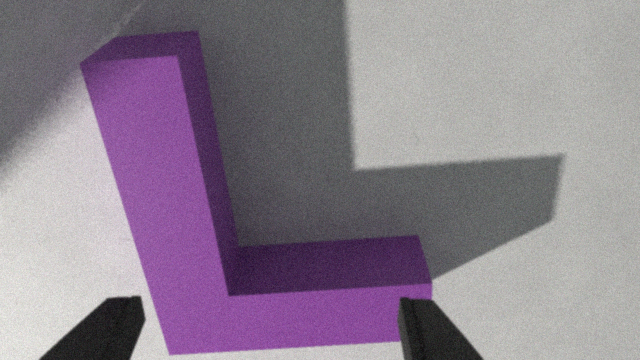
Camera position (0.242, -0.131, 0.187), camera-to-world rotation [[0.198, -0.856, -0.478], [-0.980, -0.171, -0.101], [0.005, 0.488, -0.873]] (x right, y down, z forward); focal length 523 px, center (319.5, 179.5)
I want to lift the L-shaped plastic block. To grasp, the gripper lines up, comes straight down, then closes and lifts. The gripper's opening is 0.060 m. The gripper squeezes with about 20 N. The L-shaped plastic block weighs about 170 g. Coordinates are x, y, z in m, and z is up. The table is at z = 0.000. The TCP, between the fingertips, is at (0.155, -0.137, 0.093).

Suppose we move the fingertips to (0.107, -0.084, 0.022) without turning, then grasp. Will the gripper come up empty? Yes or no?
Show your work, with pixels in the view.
Open fingertips: (54, 249) and (208, 250)
Their height above the table: 0.022 m
Way in: a finger hits the L-shaped plastic block at (208, 259).
Answer: Yes

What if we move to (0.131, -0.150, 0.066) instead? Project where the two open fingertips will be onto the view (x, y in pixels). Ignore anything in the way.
(210, 308) and (405, 309)

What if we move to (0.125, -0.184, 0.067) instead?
(315, 340) and (503, 341)

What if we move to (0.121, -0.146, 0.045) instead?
(206, 286) and (378, 287)

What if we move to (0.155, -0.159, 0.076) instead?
(245, 274) and (468, 275)

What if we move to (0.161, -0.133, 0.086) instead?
(137, 264) and (385, 265)

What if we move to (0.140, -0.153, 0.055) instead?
(228, 262) and (417, 264)
